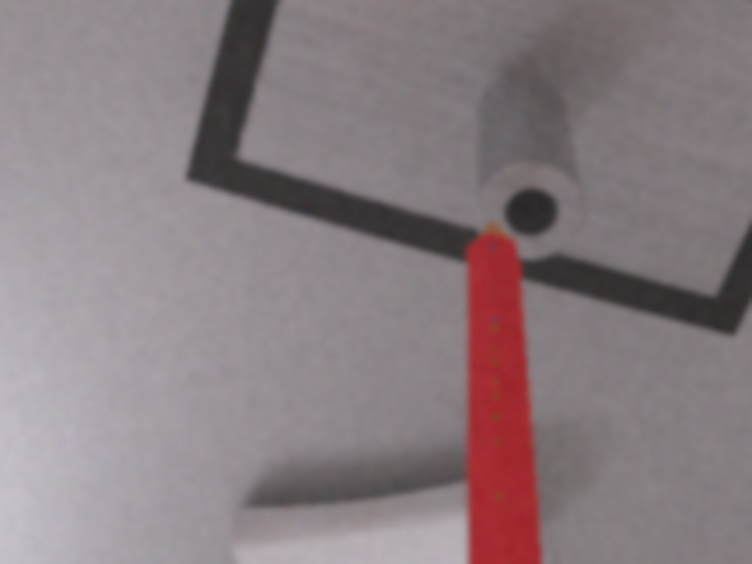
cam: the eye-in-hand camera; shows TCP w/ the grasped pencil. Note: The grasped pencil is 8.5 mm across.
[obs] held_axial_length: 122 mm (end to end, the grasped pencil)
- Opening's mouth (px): [531, 212]
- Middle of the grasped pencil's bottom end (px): [492, 219]
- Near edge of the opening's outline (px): [529, 187]
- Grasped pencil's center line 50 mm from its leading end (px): [499, 412]
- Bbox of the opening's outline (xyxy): [503, 187, 559, 236]
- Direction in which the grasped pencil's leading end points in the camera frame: [0.01, -0.38, 0.93]
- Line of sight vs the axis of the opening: 28.0°
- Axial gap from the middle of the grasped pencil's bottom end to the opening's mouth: 3.7 mm
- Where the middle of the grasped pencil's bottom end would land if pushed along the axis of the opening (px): [491, 209]
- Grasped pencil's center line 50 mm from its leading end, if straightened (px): [499, 412]
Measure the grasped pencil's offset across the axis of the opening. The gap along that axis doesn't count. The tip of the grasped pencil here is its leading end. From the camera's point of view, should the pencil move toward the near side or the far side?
Toward the far side.
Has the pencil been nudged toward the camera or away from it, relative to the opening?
Toward it
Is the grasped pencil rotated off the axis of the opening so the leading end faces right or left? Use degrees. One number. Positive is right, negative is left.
0.0
